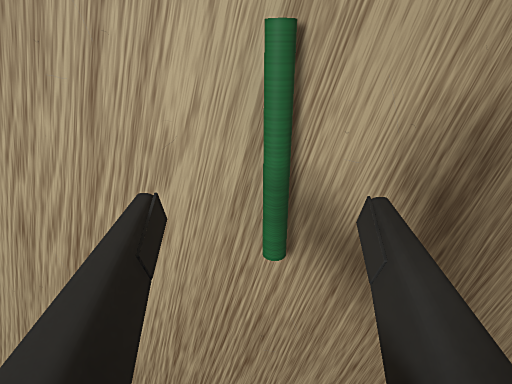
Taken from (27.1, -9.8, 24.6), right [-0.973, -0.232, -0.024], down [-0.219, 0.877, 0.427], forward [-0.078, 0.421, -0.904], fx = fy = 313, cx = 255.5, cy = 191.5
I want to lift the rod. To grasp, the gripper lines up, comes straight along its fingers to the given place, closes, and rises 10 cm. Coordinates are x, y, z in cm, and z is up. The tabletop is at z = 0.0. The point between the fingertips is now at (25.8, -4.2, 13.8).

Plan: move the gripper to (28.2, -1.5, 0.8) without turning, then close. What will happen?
A finger hits the rod on the way in.

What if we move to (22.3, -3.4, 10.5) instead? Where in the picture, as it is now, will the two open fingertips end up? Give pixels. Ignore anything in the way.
(248, 204) and (403, 206)

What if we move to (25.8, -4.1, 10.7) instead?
(181, 177) and (343, 180)

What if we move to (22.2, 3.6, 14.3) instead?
(216, 361) and (375, 365)

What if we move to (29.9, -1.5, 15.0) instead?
(39, 258) and (242, 262)
